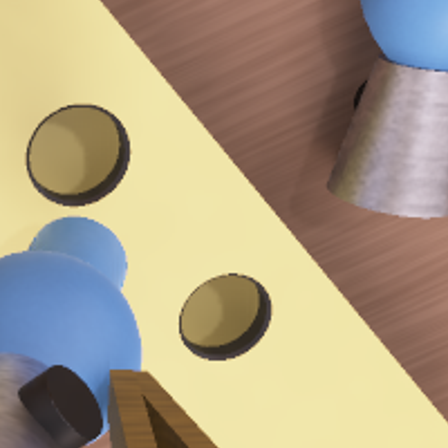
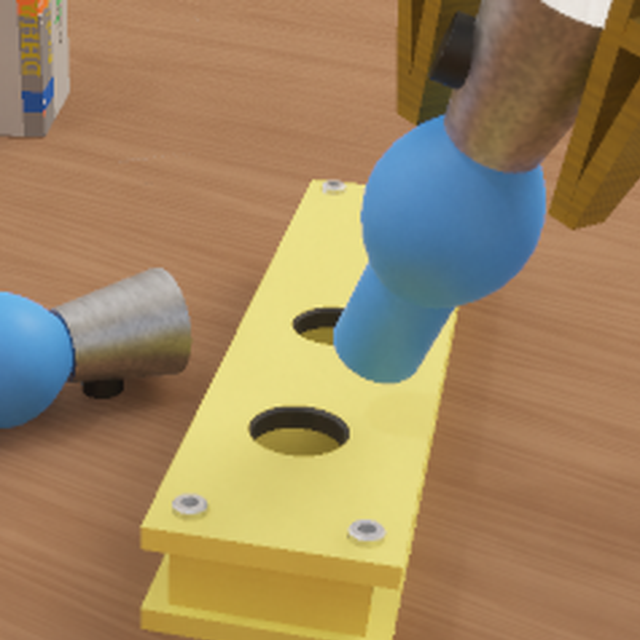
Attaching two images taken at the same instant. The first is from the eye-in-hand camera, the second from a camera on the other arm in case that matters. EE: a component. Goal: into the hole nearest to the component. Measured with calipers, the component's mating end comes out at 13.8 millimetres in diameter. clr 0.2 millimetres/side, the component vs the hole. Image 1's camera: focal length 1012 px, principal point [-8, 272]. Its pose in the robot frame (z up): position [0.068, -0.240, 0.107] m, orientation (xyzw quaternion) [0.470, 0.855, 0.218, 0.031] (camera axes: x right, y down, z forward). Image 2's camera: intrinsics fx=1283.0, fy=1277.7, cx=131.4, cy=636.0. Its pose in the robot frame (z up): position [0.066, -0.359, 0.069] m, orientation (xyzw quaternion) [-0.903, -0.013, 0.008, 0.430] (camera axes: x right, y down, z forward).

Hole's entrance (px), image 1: [78, 156]
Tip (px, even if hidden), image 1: [78, 260]
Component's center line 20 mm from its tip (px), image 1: [49, 328]
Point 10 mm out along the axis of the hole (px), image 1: [95, 178]
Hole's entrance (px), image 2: [298, 430]
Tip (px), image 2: [375, 350]
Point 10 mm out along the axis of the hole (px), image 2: [304, 370]
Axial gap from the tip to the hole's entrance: 11 mm
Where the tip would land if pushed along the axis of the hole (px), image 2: [366, 415]
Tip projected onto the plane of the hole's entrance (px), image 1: [61, 231]
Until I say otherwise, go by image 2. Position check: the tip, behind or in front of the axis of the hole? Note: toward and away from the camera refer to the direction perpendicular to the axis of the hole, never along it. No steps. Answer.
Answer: Behind
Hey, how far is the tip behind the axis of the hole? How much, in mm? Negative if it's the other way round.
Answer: +6
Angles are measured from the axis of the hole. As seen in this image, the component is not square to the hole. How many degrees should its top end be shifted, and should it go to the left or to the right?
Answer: 17 degrees, to the left
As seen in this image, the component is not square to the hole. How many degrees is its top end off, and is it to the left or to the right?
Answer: 17 degrees, to the right
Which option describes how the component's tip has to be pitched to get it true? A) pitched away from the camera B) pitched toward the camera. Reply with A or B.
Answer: B
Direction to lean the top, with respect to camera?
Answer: Away from the camera.
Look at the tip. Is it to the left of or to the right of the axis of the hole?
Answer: Right
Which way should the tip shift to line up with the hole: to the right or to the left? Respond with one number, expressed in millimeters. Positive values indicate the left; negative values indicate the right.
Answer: +10
